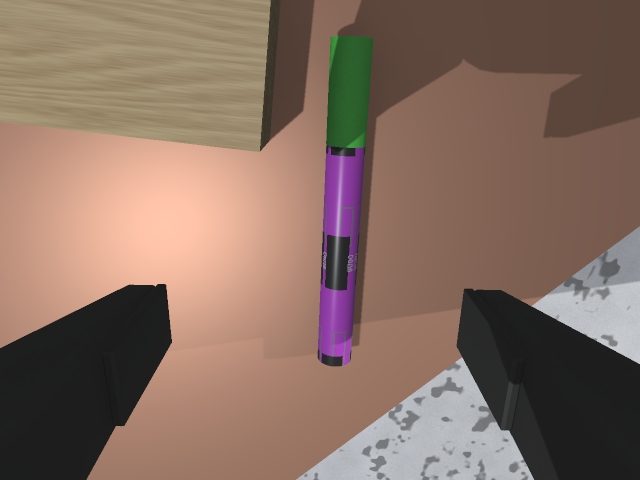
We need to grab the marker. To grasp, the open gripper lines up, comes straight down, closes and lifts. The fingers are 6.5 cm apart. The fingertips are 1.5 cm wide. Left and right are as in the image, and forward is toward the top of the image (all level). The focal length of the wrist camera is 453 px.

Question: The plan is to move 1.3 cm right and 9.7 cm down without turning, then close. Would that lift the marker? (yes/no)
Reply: yes
